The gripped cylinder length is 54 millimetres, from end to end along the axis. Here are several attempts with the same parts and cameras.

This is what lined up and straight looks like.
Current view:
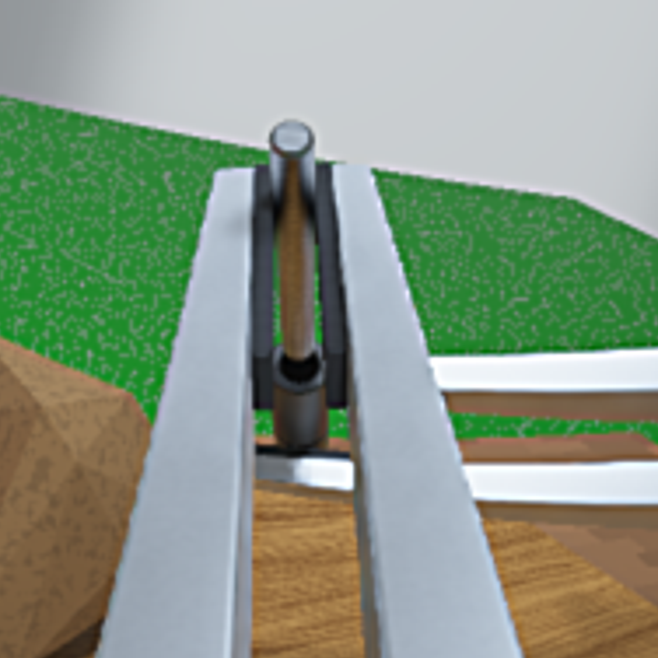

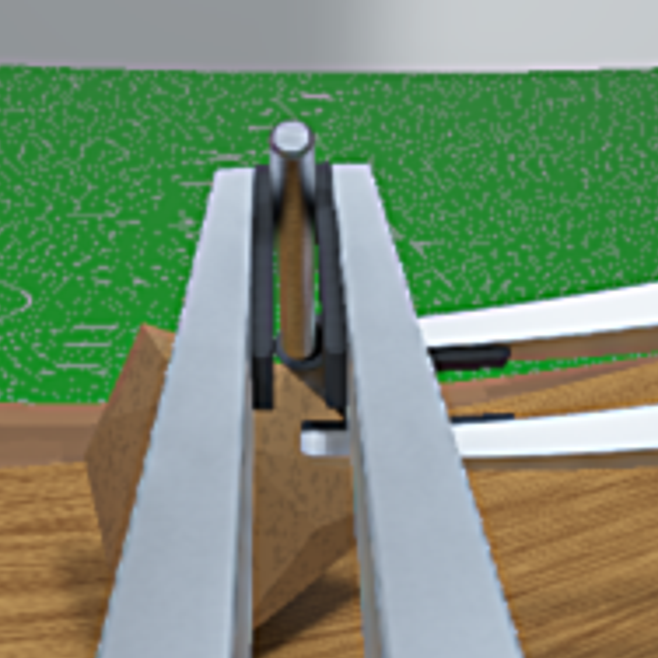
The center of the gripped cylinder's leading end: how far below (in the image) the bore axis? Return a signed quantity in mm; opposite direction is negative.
1.6
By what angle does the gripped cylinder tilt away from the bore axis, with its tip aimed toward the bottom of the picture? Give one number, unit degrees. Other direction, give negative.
2
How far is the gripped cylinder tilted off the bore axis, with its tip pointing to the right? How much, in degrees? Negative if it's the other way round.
-17
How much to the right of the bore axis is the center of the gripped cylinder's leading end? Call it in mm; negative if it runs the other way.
0.0
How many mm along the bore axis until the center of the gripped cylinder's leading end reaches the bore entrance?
3.1 mm

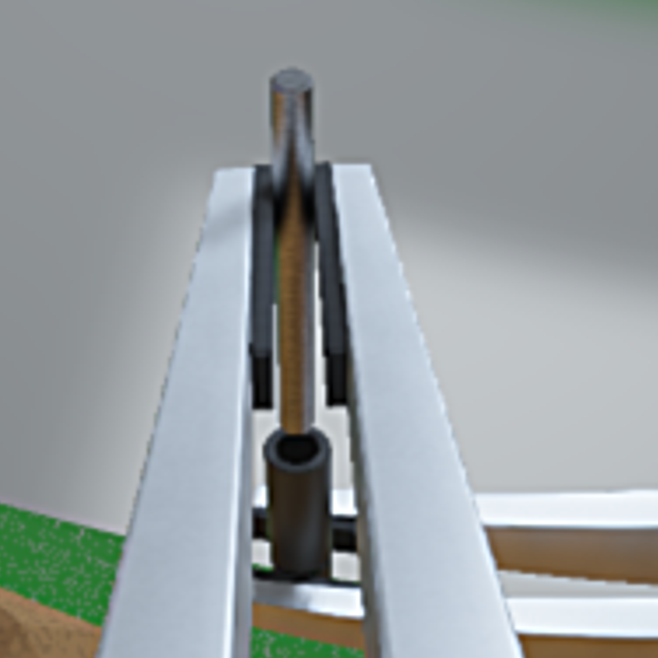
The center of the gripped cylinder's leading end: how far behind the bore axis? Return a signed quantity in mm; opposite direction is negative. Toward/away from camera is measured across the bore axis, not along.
-1.4
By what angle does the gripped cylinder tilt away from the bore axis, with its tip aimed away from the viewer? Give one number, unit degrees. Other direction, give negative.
0
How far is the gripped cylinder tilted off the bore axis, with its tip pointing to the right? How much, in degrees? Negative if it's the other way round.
-1
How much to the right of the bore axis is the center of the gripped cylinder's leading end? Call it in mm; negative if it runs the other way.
0.1
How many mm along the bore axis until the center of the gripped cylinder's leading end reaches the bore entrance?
6.8 mm

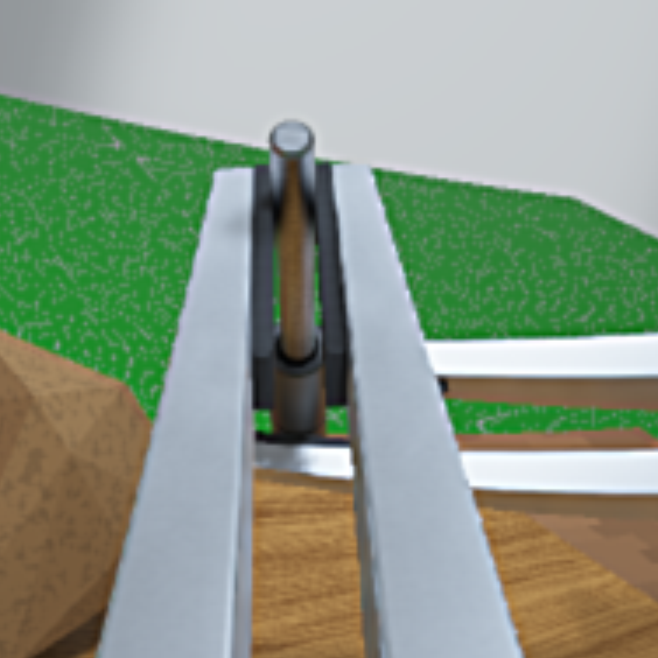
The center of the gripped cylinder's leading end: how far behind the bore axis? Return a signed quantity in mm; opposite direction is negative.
0.0
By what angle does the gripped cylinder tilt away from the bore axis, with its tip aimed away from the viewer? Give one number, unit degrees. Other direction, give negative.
0
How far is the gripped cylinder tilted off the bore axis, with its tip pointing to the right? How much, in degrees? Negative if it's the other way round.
0
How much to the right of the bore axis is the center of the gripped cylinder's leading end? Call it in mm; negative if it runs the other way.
0.3
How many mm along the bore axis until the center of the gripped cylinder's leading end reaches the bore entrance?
0.6 mm

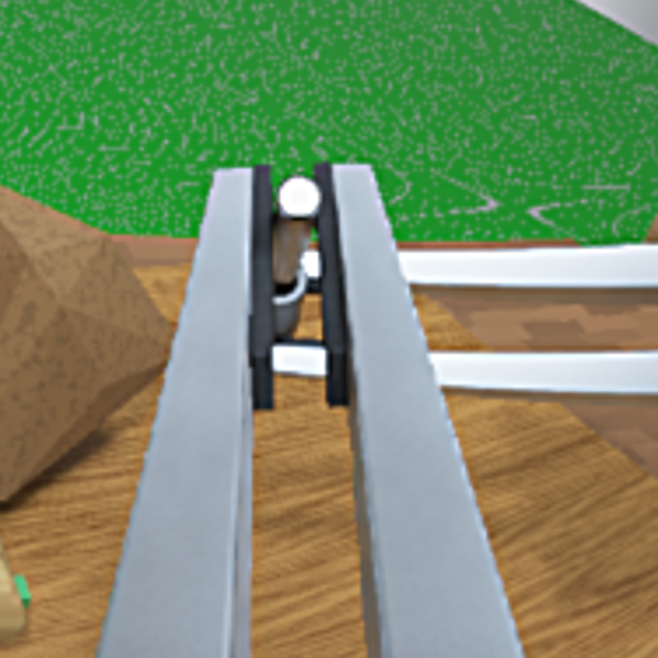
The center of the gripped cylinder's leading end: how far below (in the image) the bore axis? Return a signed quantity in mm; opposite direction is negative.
3.3
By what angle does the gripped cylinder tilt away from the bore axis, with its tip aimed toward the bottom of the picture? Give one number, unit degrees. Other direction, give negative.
-6
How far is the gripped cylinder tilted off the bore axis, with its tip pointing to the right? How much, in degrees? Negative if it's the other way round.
0
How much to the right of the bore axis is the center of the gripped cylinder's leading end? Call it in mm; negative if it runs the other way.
0.1
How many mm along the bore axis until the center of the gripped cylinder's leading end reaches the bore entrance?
Can't tell exactly when looking along the axis: about 9 to 29 mm. A look from the side would settle it.

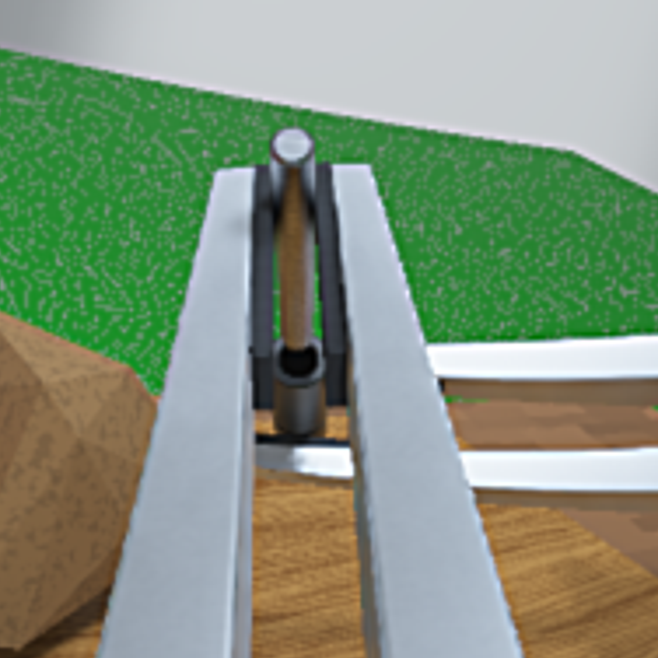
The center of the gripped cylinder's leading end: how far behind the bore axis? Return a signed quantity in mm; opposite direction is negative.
0.5
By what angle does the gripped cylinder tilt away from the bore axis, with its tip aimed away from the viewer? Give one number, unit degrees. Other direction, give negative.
0
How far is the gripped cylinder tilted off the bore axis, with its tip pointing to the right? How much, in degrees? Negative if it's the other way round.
0
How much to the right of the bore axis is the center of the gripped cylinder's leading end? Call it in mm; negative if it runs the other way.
0.0
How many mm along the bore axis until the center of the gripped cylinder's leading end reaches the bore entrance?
8.8 mm

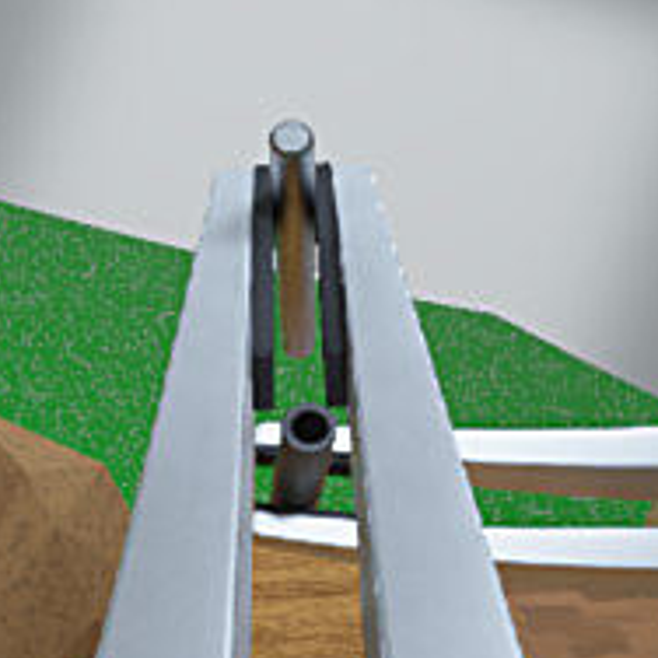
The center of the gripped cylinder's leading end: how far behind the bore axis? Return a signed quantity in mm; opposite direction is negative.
-0.9
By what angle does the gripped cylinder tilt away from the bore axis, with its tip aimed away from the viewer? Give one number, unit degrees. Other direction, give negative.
6
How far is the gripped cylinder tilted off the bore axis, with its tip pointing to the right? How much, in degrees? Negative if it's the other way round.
4
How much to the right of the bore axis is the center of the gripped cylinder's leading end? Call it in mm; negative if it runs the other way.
-3.8
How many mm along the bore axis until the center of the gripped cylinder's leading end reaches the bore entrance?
29.9 mm

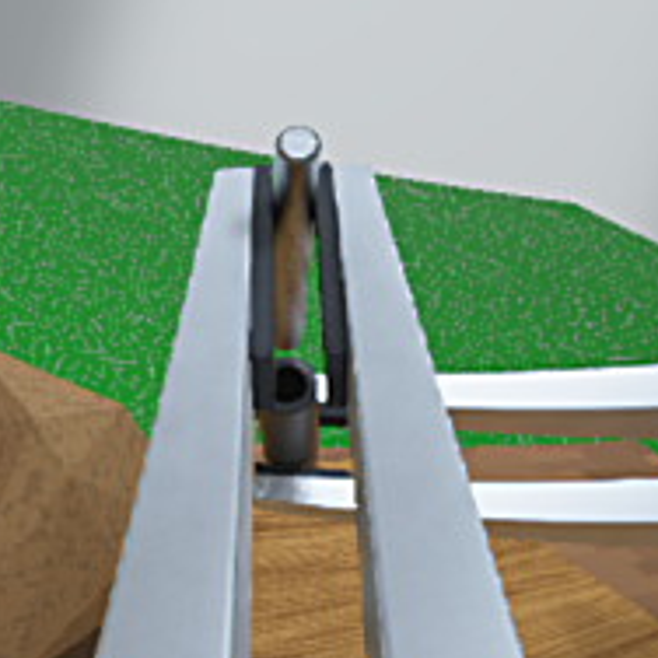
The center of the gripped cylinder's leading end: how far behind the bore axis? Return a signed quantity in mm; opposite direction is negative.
3.9
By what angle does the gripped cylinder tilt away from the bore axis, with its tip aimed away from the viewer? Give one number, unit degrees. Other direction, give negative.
2
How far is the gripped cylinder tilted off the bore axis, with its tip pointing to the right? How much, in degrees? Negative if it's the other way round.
-2
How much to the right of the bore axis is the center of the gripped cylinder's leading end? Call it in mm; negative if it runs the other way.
0.3
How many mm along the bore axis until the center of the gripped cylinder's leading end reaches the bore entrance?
8.6 mm
